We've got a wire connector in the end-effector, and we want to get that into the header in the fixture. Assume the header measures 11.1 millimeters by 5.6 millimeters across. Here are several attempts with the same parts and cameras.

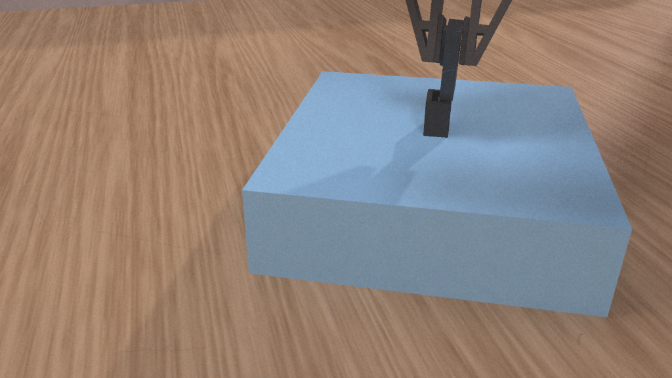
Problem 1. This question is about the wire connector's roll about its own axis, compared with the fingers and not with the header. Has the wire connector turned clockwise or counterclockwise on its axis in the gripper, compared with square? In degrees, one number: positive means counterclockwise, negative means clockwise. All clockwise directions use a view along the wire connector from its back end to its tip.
0
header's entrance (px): (439, 96)
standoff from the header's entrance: 1 mm

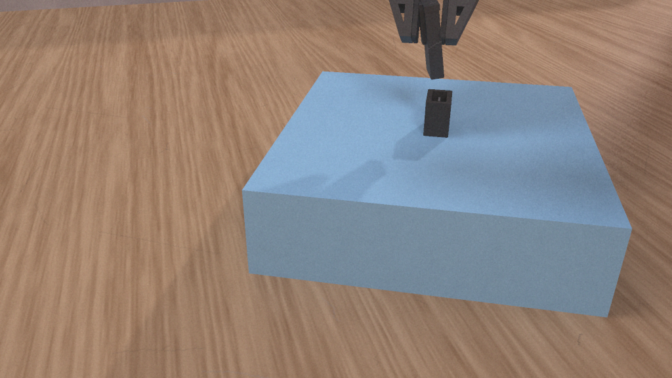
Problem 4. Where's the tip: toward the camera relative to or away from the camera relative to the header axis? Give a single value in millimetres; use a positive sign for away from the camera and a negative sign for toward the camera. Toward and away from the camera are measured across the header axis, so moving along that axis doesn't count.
0
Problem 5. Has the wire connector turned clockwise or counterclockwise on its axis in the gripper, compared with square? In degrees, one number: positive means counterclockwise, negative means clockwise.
+13
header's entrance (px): (439, 96)
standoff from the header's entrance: 9 mm

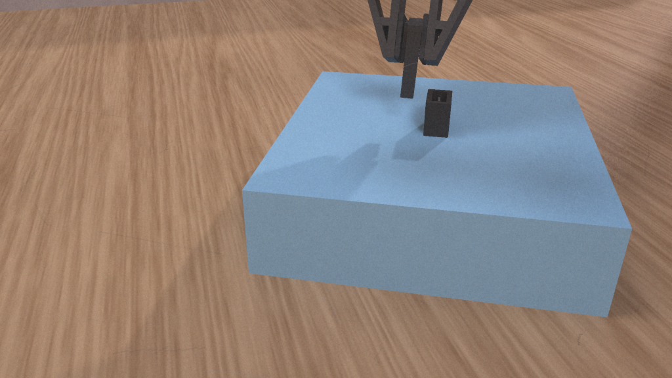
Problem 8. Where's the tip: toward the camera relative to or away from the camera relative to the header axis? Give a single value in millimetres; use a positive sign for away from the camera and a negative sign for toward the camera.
0
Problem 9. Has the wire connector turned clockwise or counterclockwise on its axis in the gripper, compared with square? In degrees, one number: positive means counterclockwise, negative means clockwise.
+5
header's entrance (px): (439, 96)
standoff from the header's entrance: 0 mm

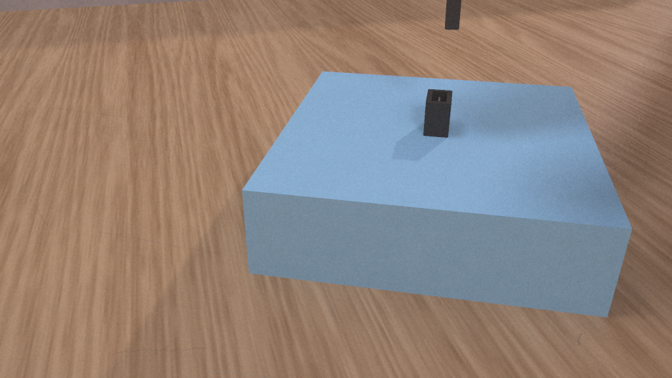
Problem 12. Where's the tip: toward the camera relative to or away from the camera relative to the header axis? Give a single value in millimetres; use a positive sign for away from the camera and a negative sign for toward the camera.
-1
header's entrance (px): (439, 96)
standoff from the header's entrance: 28 mm

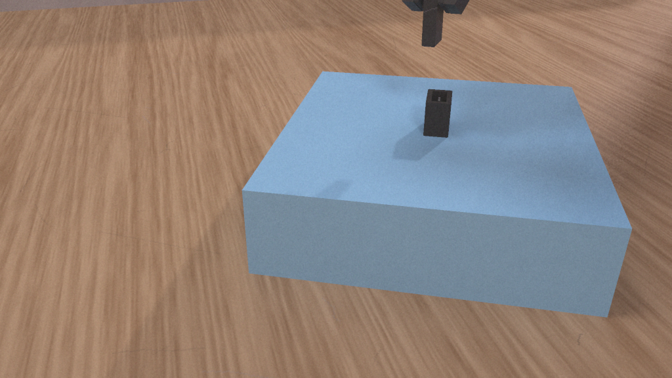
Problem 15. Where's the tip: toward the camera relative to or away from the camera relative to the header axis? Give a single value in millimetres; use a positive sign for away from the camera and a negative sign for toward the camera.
+1
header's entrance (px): (439, 96)
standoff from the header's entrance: 20 mm

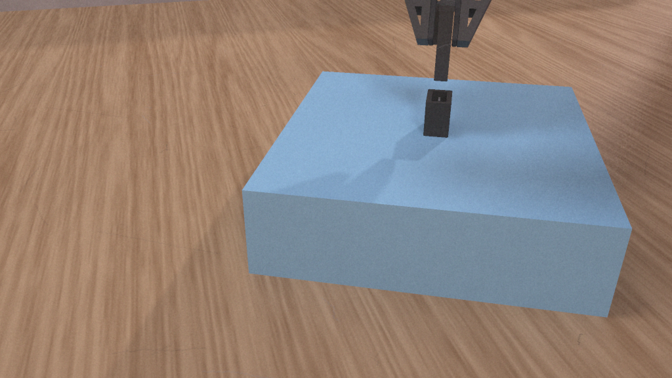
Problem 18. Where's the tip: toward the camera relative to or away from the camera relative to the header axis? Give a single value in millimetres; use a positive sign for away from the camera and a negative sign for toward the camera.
0
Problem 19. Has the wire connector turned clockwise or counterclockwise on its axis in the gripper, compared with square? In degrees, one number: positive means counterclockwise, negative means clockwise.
0
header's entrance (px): (439, 96)
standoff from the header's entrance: 8 mm
